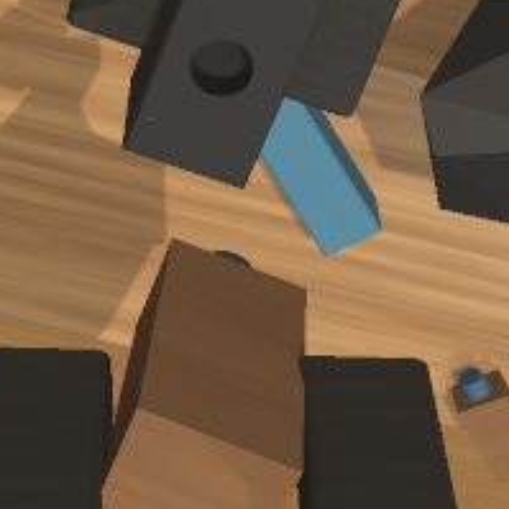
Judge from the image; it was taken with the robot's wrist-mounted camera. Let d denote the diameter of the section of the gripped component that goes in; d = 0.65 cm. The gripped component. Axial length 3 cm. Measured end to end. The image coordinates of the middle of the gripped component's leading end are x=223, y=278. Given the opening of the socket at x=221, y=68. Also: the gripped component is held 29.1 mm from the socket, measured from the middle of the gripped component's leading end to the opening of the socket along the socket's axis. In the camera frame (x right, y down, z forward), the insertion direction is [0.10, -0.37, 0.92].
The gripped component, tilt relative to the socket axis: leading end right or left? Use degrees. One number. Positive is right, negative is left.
4

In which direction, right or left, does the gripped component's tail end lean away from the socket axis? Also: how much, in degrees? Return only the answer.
Left, 4 deg

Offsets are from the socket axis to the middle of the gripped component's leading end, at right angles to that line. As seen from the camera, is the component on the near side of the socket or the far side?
far

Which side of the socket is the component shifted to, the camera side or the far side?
The far side, 8 mm.

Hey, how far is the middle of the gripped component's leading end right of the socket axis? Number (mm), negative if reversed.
0

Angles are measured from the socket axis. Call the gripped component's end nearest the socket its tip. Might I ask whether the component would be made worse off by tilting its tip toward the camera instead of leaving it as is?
No
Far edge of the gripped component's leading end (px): x=223, y=307
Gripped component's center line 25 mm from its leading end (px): x=201, y=448
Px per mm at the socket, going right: 8.7
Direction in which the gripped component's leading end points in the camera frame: [0.17, -0.32, 0.93]
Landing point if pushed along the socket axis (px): x=222, y=131
